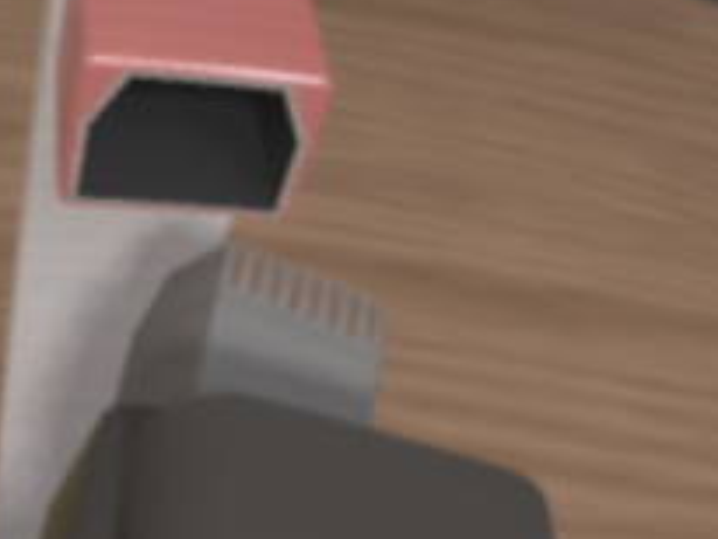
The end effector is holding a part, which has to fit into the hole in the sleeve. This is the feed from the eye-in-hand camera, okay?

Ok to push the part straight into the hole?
No. Tilt the part's back end 15° right and 3° to the far side, pivoting on its leading end. Twist it 10° counterclockwise, as seen from its back end. Shift the part 3.9 mm left and 1.2 mm to the near side. Then slide it straight in.
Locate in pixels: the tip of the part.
(270, 323)
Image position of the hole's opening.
(191, 145)
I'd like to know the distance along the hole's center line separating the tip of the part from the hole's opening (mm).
18.0 mm
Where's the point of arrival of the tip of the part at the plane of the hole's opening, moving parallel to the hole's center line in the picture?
(243, 150)
